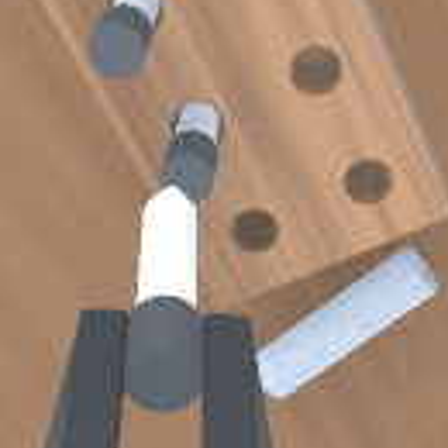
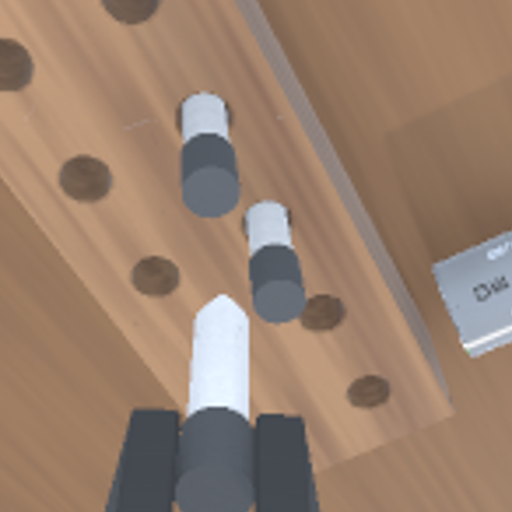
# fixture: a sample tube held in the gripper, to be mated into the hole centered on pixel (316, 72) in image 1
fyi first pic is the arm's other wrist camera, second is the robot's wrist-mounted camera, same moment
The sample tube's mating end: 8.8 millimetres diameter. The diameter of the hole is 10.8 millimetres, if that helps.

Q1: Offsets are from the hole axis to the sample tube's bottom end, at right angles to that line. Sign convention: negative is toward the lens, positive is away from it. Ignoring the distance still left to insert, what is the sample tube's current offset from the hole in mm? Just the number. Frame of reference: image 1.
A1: 7.0
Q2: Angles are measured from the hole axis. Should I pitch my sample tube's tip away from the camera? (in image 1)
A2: Yes.
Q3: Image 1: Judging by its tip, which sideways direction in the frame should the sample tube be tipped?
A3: Right
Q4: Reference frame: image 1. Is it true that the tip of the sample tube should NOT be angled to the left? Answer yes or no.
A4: yes
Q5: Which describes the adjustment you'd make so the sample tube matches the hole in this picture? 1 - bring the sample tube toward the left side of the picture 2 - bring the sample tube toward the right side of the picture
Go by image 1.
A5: 2
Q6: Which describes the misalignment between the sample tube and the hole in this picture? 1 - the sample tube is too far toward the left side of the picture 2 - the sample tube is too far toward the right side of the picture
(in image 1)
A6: 1
